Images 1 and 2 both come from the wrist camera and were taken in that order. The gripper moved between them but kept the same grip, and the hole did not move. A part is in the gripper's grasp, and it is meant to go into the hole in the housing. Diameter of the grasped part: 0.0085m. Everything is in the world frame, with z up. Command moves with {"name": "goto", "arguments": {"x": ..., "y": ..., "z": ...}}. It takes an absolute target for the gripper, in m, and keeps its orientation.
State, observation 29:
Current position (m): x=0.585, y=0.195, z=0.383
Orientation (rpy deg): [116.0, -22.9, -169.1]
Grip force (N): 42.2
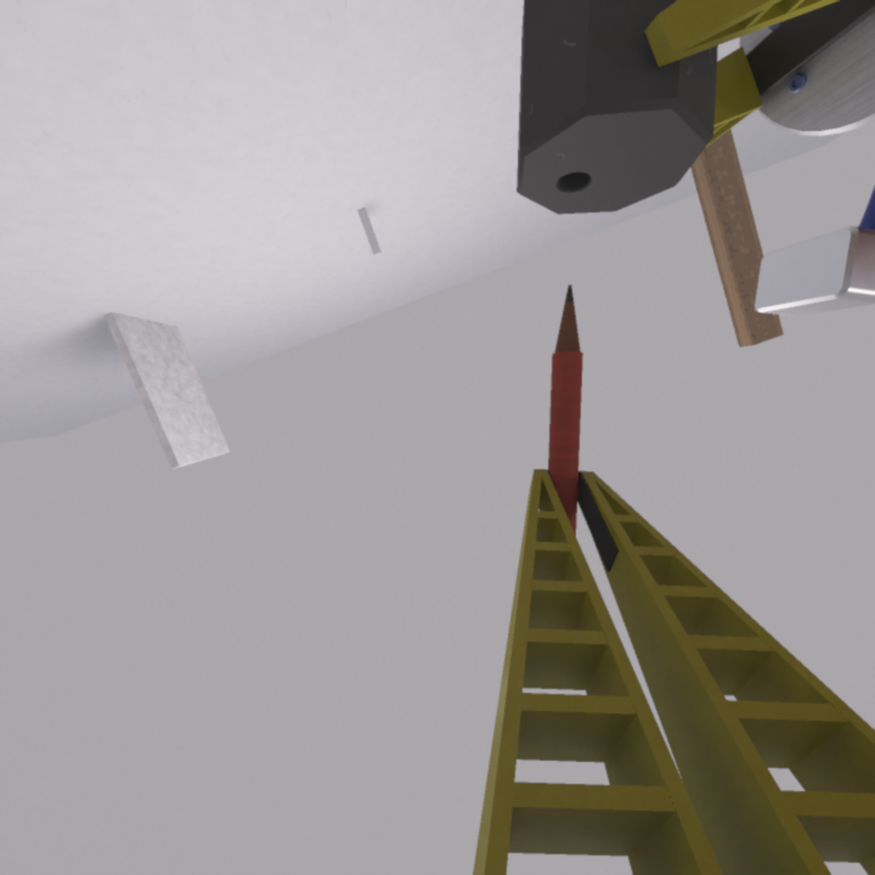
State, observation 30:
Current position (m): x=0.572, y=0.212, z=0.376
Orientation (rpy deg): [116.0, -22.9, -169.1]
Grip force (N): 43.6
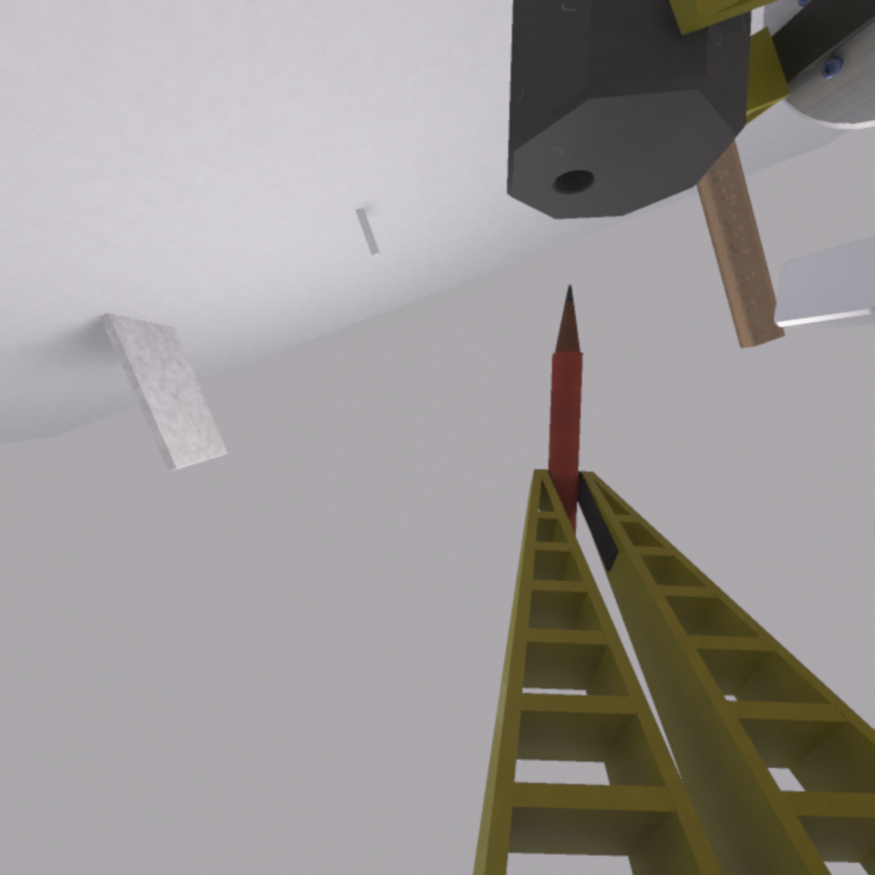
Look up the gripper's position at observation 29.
x=0.585, y=0.195, z=0.383
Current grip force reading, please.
43.6 N
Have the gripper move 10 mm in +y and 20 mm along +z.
{"name": "goto", "arguments": {"x": 0.572, "y": 0.222, "z": 0.396}}
